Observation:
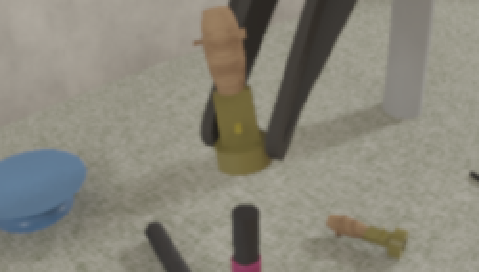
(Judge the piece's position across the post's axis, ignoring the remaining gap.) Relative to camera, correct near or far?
Near
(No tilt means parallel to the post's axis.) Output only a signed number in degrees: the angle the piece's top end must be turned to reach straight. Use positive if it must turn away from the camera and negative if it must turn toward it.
-3
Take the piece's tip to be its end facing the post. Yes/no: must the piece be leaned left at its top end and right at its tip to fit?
no
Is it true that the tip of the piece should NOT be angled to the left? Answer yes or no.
no
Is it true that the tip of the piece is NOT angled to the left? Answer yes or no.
yes
